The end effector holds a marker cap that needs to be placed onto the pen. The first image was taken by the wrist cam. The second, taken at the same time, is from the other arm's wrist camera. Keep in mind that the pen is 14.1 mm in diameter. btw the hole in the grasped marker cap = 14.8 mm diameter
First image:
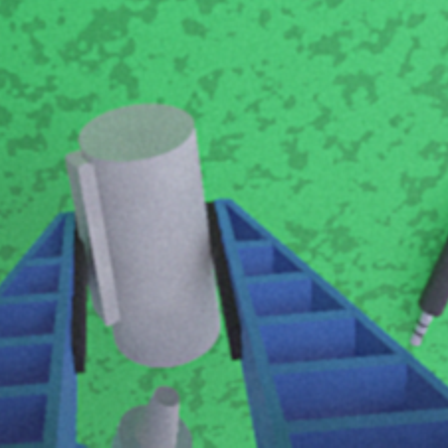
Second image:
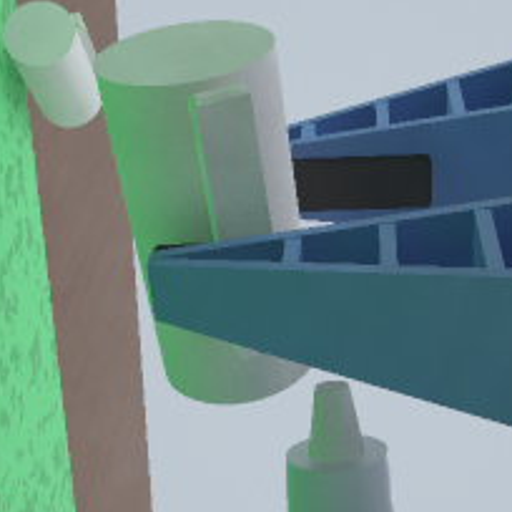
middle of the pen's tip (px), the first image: (166, 396)
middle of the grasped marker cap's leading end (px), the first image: (166, 328)
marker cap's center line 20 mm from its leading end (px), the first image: (151, 230)
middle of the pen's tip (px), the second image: (331, 385)
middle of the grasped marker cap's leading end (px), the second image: (241, 357)
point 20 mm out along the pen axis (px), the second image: (320, 223)
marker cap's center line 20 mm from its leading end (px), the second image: (214, 213)
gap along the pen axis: 4 mm
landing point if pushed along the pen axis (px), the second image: (244, 390)
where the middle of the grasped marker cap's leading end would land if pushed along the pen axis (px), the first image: (161, 346)

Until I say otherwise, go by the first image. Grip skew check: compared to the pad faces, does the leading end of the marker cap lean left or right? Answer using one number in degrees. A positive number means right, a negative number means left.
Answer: 3

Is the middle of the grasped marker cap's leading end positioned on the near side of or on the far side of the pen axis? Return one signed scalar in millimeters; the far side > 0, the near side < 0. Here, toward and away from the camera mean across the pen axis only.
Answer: 10

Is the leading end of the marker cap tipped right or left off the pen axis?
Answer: right

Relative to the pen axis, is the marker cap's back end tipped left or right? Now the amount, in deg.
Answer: 20° left

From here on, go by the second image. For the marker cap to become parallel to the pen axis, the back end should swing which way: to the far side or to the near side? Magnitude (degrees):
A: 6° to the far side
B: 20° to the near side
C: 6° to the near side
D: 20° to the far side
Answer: D

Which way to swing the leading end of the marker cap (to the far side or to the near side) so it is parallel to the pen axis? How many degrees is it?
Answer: 20° to the near side
